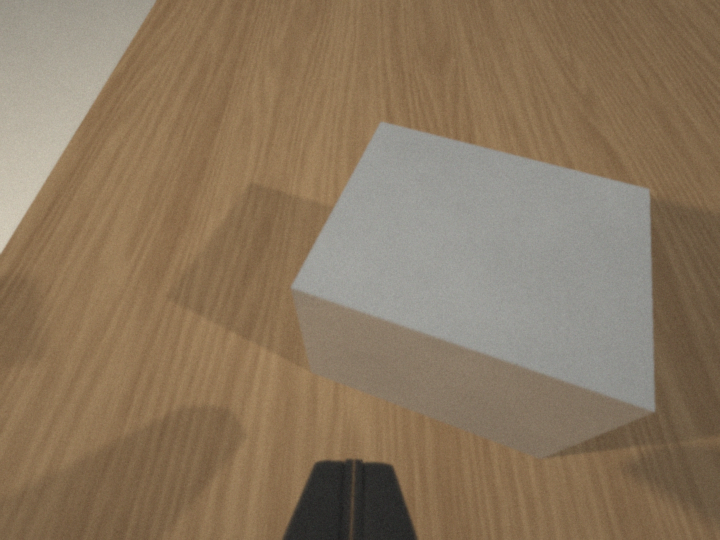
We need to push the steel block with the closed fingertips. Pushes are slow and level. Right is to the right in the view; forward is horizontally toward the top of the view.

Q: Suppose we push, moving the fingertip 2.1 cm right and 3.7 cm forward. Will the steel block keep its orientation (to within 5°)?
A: Yes
